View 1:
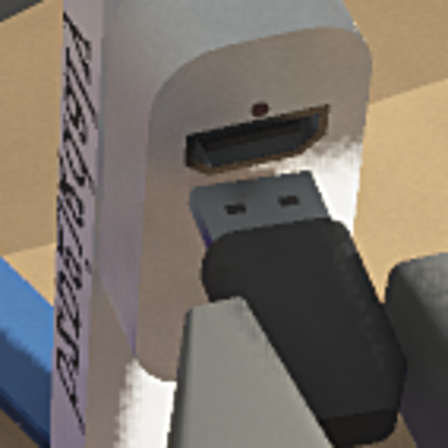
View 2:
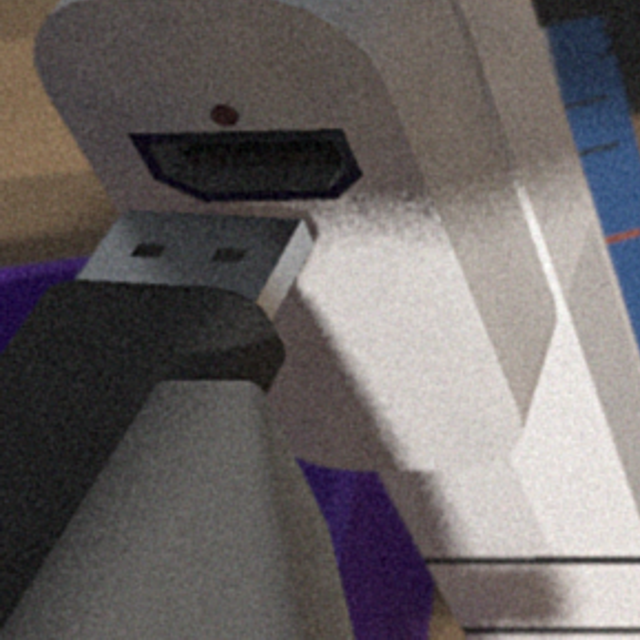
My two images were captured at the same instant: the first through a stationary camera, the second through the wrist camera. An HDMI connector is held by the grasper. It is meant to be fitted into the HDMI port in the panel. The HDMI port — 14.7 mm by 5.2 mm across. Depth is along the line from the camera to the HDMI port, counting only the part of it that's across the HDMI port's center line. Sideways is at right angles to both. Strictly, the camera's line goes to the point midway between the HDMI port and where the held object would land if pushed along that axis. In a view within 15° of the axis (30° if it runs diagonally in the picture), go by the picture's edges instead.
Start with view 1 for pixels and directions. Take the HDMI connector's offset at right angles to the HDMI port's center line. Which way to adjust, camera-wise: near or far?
Near.

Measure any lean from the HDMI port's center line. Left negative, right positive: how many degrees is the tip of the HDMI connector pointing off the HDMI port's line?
3°

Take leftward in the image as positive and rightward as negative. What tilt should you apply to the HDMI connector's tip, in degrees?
3°

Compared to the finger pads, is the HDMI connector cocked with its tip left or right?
right

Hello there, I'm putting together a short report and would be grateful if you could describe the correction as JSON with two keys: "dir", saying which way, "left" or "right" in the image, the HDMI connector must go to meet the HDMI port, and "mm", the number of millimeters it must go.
{"dir": "right", "mm": 3.2}

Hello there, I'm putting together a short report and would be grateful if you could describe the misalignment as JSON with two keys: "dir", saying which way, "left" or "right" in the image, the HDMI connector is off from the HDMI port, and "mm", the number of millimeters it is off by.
{"dir": "left", "mm": 3.2}

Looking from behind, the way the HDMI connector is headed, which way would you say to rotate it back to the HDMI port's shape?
Counterclockwise.

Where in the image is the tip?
x=247, y=190

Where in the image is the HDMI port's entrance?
x=256, y=142

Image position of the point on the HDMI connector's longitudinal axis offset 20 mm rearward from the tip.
x=304, y=325

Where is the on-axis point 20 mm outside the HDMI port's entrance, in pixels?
x=321, y=271

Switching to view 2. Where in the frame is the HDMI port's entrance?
x=252, y=166

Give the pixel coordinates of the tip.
x=224, y=232

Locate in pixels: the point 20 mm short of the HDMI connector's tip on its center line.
x=93, y=447

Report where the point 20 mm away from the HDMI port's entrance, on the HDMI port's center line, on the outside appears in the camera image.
x=135, y=368

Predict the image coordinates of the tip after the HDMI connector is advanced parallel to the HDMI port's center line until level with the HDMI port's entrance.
x=243, y=199

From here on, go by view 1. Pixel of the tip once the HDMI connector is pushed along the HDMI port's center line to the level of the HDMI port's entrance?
x=236, y=168

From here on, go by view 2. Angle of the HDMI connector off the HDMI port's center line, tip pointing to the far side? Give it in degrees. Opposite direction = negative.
-2
